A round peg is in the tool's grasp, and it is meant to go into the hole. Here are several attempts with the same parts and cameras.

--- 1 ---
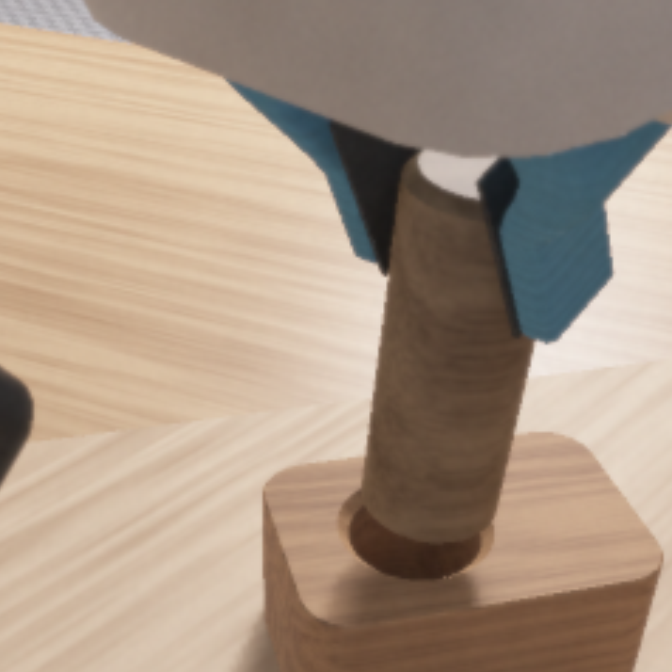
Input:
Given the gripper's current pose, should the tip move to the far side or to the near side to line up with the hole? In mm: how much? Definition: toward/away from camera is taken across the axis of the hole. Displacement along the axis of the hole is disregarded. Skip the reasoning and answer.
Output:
2 mm to the far side

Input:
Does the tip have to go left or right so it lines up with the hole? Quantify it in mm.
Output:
2 mm left

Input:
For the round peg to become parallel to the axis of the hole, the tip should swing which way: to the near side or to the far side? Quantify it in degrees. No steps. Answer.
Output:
2° to the near side

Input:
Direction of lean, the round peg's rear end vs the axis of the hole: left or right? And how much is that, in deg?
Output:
3° right
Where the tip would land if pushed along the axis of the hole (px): (424, 536)

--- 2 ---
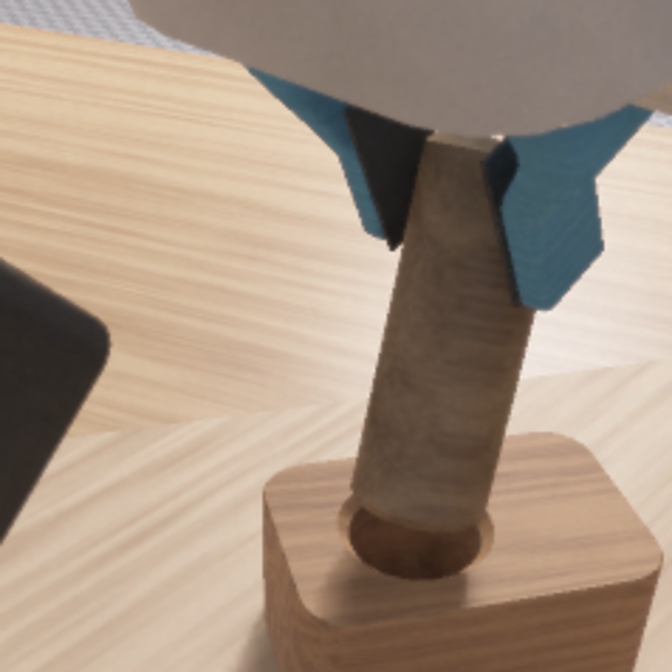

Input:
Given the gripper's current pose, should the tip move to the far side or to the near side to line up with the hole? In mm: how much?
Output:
4 mm to the far side

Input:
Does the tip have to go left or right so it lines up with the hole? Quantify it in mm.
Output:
0 mm

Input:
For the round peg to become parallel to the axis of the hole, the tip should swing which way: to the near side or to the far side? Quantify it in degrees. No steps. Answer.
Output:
22° to the far side

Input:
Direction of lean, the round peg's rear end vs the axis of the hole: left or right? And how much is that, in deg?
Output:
7° right
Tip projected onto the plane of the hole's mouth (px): (411, 540)

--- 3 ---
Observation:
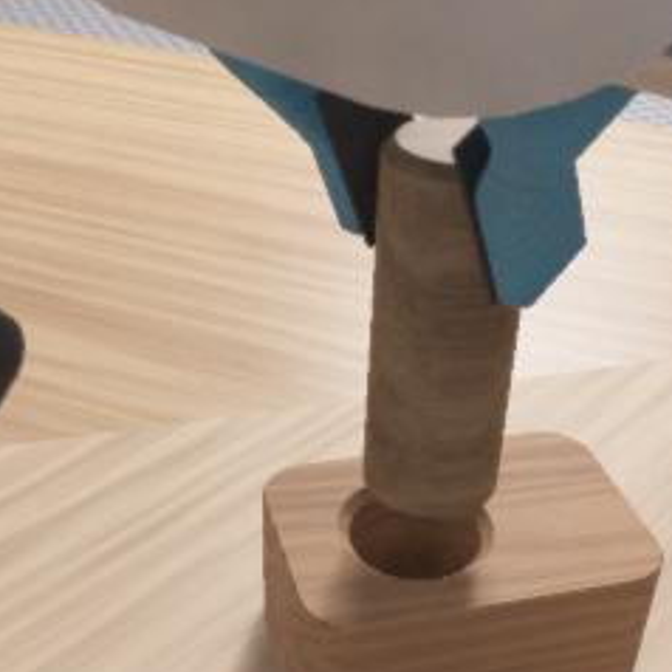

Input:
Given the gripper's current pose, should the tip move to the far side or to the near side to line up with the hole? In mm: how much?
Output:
2 mm to the near side

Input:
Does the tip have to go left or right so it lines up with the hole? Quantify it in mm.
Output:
1 mm left

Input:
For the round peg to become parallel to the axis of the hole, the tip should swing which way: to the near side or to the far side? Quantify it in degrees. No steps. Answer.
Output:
1° to the far side

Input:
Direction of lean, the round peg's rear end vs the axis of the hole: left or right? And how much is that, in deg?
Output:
0°
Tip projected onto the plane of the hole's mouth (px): (424, 519)

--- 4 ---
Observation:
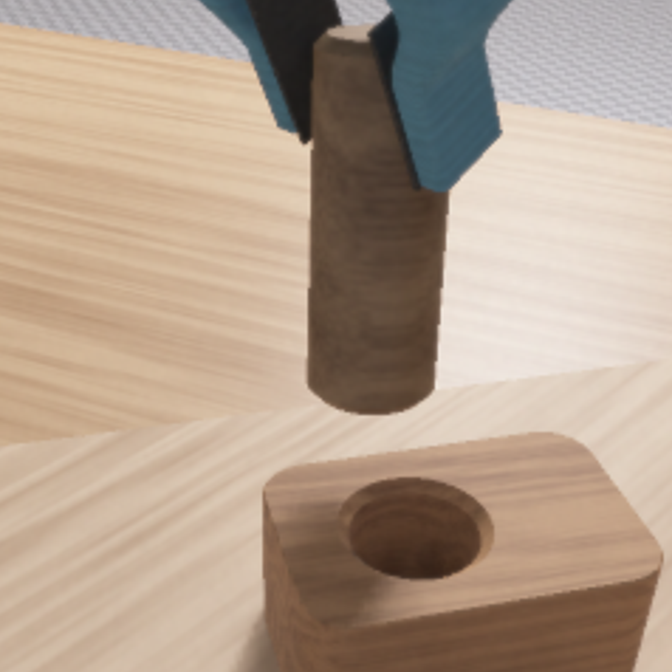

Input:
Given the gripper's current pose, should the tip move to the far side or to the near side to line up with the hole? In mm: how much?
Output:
17 mm to the near side

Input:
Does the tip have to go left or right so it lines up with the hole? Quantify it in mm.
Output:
9 mm right

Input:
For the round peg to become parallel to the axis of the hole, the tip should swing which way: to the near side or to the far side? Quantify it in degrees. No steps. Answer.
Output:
9° to the far side

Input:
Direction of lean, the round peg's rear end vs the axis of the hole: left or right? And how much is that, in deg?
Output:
1° left
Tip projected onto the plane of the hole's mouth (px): (365, 460)

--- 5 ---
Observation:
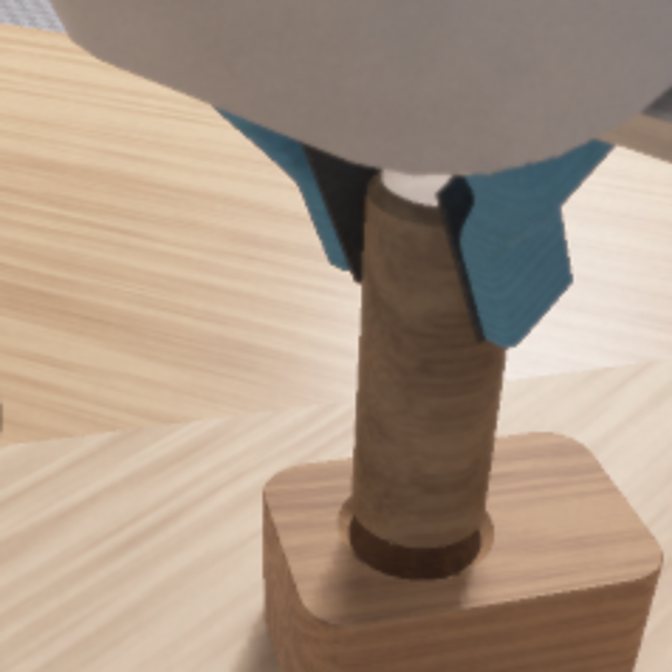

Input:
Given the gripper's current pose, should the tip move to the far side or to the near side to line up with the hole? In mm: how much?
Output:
0 mm

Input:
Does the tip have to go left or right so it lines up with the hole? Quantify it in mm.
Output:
0 mm

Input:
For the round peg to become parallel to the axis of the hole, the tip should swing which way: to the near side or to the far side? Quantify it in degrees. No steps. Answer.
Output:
0°

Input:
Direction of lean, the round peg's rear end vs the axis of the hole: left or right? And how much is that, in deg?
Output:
0°
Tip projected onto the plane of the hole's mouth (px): (415, 526)

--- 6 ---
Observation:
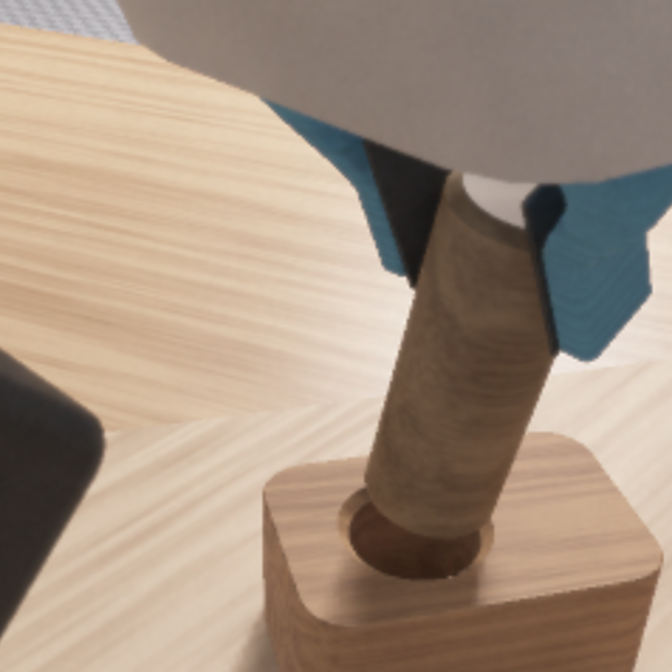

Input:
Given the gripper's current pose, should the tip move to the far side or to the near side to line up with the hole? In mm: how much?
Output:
2 mm to the near side

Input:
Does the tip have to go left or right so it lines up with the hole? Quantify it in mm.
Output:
2 mm left

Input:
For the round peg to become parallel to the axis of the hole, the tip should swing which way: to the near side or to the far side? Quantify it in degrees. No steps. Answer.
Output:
7° to the near side

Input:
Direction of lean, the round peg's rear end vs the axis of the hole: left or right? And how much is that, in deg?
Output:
9° right
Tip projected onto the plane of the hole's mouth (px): (425, 519)

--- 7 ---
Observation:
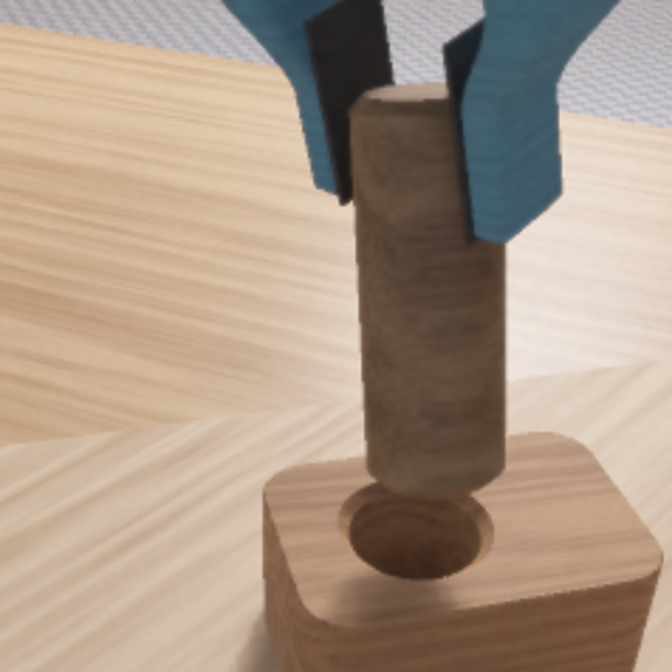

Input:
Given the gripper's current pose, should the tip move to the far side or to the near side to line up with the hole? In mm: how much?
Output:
2 mm to the far side

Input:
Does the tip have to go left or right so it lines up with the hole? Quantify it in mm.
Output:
2 mm left

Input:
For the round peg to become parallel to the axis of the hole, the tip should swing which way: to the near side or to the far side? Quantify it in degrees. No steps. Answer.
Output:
12° to the far side

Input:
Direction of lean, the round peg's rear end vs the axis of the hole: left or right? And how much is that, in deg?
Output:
6° left
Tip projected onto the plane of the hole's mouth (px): (429, 534)
